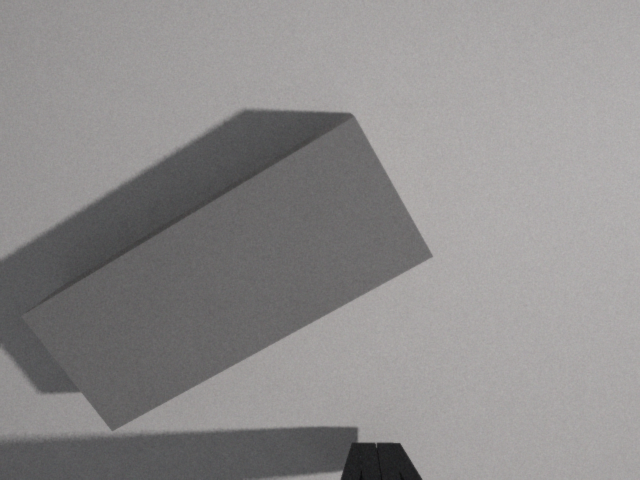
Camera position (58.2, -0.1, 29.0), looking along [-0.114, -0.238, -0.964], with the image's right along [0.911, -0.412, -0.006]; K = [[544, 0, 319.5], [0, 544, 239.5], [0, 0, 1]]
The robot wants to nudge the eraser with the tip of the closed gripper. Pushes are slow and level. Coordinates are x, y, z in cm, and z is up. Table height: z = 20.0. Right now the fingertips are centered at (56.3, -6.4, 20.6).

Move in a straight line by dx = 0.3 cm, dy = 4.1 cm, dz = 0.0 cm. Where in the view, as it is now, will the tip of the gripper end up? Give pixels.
(295, 265)

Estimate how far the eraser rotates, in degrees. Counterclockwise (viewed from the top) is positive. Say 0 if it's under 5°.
23
